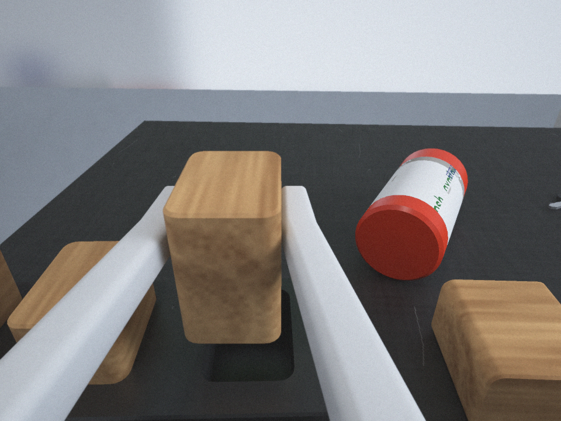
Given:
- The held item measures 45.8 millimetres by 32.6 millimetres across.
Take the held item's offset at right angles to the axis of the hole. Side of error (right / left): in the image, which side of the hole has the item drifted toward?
Left

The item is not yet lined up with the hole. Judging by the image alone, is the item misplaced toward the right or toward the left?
Toward the left

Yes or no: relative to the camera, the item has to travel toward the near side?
Yes

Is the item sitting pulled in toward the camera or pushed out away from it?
Pushed out away from the camera, 2.9 mm.
